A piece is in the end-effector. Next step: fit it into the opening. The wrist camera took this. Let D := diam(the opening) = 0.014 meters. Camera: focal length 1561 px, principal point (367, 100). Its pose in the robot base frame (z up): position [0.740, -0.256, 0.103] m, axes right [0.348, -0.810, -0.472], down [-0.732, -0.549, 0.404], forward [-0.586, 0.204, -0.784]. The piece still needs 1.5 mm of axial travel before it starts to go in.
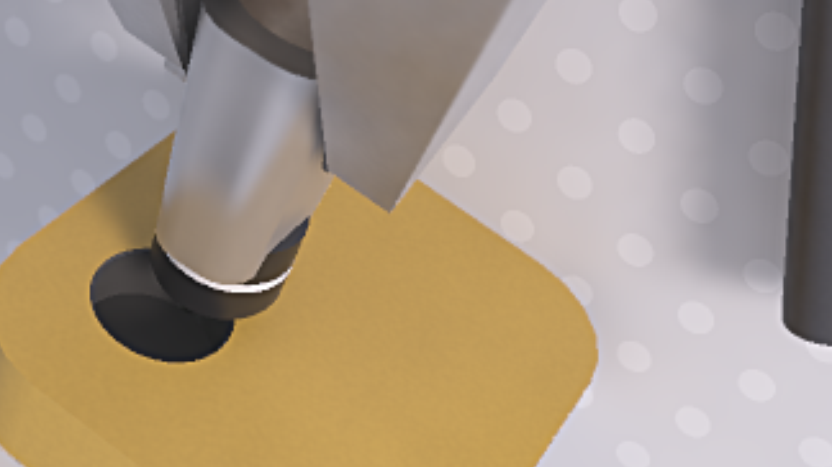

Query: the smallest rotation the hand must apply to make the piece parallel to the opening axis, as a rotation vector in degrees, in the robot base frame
[0, 0, -2]
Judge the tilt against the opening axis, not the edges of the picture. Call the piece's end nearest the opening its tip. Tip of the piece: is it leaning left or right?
Right.
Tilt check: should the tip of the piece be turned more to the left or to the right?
left
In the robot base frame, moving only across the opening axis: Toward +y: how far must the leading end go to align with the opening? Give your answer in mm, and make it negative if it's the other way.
1.5
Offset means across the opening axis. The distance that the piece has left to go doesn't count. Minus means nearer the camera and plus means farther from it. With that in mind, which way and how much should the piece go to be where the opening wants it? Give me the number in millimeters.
-5.4 mm
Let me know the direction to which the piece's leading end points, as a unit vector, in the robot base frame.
[-1.00, -0.03, 0.00]
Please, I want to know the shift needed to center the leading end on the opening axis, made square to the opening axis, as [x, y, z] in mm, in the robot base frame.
[0.0, 1.5, 6.2]
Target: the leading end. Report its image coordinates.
(215, 270)
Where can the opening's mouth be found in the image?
(163, 303)
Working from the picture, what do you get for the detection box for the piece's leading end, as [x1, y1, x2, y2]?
[151, 224, 277, 319]
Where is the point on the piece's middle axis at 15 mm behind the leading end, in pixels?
(258, 161)
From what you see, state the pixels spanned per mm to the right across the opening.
10.3
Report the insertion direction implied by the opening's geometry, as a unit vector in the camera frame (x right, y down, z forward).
[-0.35, 0.73, 0.59]
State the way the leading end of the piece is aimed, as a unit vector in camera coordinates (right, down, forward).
[-0.33, 0.75, 0.58]
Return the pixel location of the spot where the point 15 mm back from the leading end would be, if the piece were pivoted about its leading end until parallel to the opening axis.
(261, 164)
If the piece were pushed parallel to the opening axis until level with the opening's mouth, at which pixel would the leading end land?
(210, 280)
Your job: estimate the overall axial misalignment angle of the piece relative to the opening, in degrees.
2
